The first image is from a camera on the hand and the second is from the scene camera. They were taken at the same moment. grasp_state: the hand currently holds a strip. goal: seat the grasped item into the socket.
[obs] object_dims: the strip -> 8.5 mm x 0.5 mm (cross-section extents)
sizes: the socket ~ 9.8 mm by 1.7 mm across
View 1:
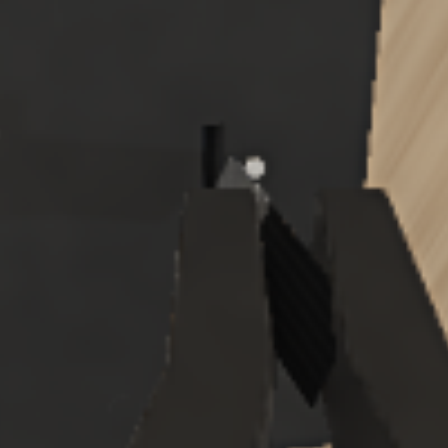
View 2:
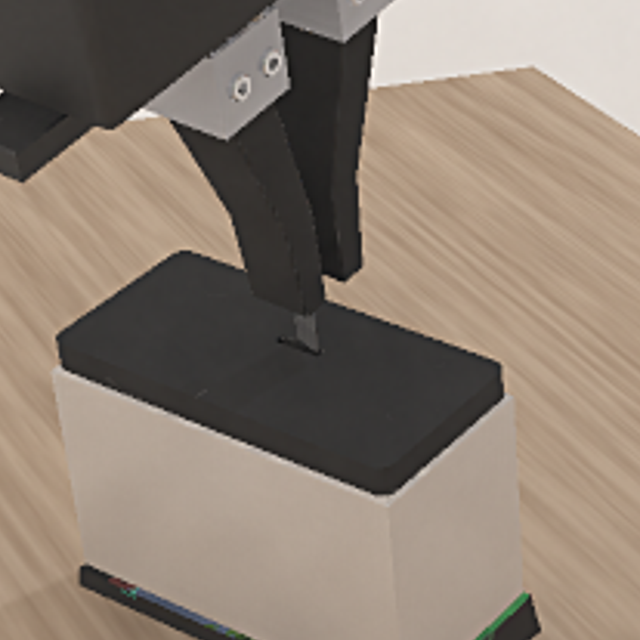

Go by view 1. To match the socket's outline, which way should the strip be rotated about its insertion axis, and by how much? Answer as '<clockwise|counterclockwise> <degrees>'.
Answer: counterclockwise 25
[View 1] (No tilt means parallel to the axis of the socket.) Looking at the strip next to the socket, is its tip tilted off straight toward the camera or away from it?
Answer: Its tip is tilted off away from the camera.
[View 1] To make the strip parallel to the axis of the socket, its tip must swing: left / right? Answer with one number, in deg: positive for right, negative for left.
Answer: 11
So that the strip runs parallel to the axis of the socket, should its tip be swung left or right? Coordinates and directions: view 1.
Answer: Right
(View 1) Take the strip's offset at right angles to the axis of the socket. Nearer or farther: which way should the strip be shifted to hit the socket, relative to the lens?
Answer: Nearer
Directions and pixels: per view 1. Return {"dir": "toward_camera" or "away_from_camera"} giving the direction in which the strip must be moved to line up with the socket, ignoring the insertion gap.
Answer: {"dir": "toward_camera"}
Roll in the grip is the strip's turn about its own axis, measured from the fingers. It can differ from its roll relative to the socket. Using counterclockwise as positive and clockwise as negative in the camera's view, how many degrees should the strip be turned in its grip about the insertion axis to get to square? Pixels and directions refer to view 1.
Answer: +23°
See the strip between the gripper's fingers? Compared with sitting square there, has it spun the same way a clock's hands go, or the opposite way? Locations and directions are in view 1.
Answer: It has spun the same way as a clock's hands, by 23°.
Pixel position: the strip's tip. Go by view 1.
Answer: [215, 194]
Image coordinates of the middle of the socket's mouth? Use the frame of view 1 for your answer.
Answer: [212, 169]
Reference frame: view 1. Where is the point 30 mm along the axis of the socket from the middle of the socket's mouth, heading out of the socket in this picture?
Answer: [278, 391]
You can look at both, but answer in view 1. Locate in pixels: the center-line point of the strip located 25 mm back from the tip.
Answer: [318, 339]
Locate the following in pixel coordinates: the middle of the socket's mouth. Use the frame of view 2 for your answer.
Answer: [298, 345]
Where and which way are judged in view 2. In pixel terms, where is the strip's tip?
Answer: [308, 344]
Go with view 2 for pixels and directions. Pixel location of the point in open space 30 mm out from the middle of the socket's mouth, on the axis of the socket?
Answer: [284, 208]
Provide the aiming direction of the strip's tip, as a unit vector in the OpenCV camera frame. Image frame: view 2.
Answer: [0.04, 0.92, 0.40]
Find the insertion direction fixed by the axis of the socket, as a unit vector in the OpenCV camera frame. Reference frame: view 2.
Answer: [0.03, 0.82, 0.57]
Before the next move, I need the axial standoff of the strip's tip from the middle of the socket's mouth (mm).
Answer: 0.9 mm
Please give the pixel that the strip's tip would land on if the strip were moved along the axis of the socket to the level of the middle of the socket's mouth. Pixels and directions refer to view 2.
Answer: [308, 348]
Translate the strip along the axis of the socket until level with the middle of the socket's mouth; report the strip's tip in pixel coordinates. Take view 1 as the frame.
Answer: [213, 188]
